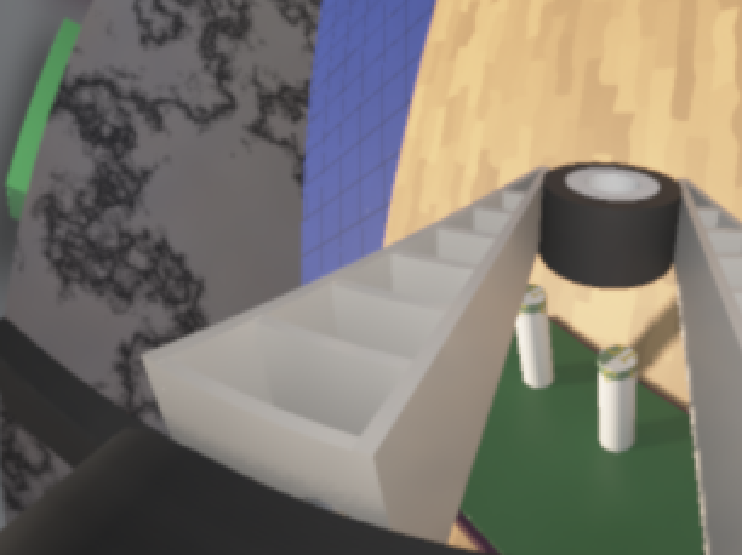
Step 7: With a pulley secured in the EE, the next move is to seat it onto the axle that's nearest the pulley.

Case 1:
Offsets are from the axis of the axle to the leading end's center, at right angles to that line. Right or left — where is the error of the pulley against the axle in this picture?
Left
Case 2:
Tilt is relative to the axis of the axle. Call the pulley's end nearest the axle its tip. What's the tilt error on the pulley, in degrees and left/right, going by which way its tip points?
5° left
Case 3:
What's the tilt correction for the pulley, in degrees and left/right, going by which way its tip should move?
5° right
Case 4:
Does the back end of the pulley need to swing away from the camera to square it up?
No
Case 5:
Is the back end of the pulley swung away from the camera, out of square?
Yes
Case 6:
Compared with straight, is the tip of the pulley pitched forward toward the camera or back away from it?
The tip is pitched forward toward the camera.
